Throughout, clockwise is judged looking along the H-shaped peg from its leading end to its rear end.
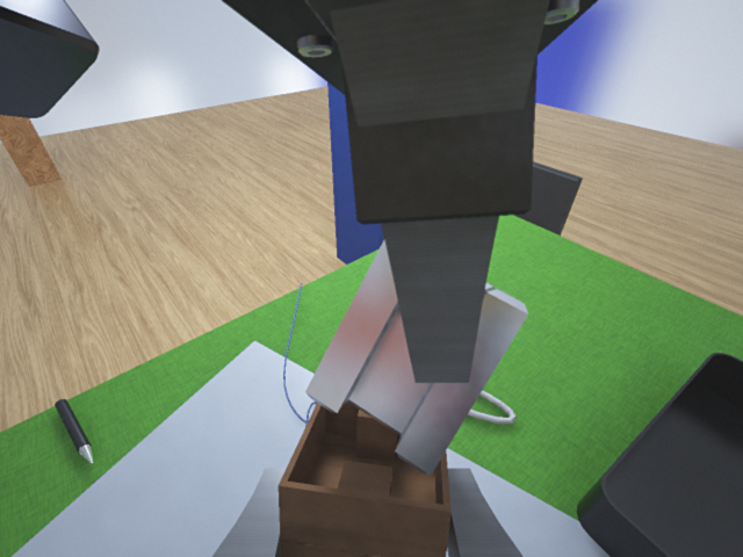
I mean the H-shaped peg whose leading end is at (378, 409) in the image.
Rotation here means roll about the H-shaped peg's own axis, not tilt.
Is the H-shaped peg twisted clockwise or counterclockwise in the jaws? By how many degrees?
13° counterclockwise
